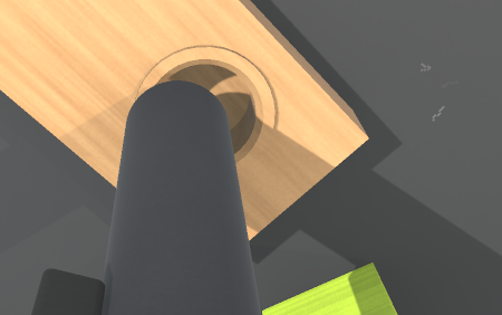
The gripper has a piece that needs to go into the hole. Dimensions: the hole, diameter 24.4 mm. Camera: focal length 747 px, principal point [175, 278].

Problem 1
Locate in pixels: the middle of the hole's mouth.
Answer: [204, 118]
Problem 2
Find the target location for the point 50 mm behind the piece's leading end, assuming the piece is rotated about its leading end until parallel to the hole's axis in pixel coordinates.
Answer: [178, 238]
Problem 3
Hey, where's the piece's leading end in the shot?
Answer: [177, 131]
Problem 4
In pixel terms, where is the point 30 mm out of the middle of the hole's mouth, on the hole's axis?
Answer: [209, 172]
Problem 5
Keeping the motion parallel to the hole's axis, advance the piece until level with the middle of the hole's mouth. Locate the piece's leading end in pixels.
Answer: [177, 127]
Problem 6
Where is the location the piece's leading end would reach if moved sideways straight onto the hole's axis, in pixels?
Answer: [204, 122]
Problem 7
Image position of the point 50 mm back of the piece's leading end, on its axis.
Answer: [178, 238]
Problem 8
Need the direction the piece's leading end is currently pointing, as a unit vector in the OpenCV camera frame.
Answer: [0.00, -0.54, 0.84]
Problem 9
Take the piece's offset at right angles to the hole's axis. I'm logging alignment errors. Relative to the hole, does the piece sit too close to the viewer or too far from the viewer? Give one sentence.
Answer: It sits too far from the viewer.
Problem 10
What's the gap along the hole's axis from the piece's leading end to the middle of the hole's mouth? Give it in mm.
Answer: 2.6 mm
